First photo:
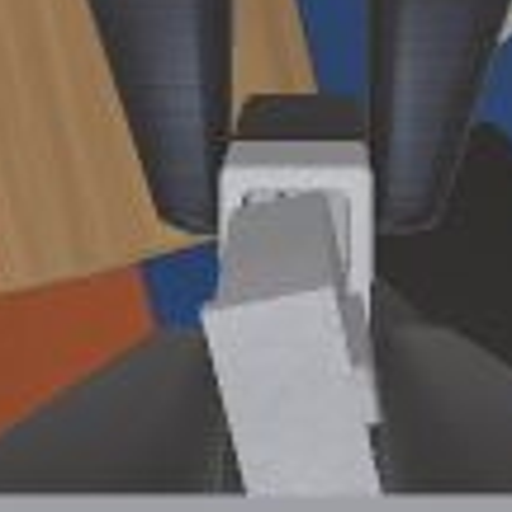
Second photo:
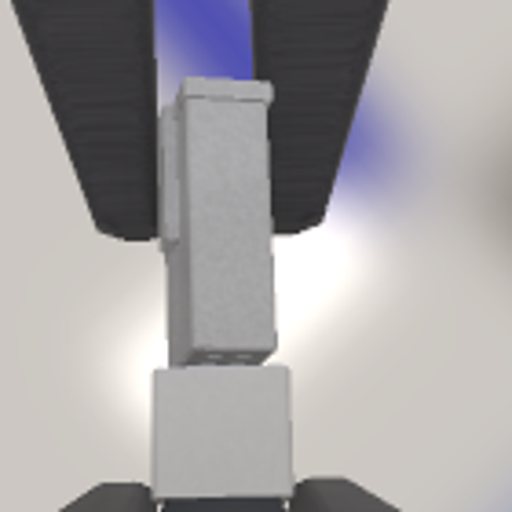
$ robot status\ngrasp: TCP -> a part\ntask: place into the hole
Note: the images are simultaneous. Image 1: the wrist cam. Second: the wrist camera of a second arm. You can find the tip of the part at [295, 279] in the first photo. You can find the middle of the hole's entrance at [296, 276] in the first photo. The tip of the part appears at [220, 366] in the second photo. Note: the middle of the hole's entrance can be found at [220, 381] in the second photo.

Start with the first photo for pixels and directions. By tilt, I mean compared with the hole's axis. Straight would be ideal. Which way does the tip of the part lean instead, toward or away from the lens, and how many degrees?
Toward the lens, 2°

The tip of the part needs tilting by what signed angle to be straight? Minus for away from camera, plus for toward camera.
-2°

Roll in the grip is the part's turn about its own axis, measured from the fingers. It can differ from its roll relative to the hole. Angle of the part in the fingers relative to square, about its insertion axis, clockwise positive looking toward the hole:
-12°

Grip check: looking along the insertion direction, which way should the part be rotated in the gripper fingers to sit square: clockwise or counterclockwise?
Clockwise

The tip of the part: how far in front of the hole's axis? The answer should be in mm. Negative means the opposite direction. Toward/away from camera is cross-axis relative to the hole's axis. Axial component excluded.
0.1

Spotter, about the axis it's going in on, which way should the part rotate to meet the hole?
Clockwise
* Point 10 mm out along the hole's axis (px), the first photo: [294, 310]
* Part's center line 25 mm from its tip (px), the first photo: [294, 395]
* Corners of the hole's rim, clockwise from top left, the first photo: [241, 188], [350, 188], [349, 362], [243, 361]
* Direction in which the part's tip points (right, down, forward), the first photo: [0.01, -0.24, 0.97]
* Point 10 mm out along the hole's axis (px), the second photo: [218, 285]
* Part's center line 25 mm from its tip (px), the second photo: [212, 138]
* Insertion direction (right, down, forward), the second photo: [0.02, 0.98, -0.20]
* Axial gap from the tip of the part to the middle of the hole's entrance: 1.5 mm
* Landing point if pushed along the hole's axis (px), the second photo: [220, 381]
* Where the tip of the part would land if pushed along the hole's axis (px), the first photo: [296, 274]
